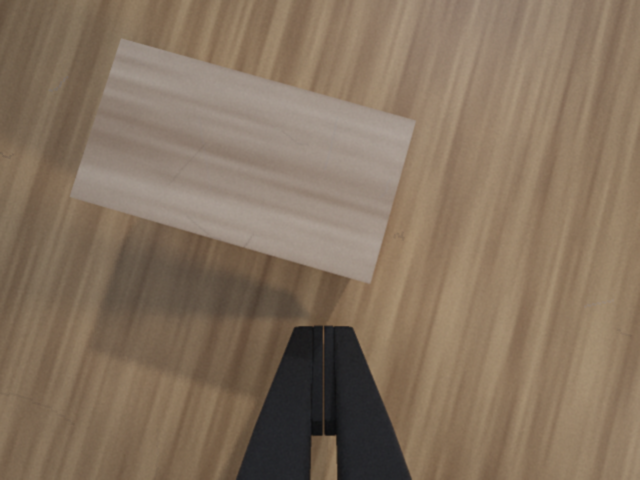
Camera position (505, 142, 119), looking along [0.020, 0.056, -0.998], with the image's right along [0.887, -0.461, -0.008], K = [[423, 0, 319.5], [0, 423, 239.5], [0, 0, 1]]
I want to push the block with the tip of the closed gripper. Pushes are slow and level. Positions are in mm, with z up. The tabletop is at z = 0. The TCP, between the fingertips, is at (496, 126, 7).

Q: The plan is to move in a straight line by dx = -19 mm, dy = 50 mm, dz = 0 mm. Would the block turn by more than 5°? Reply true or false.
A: true
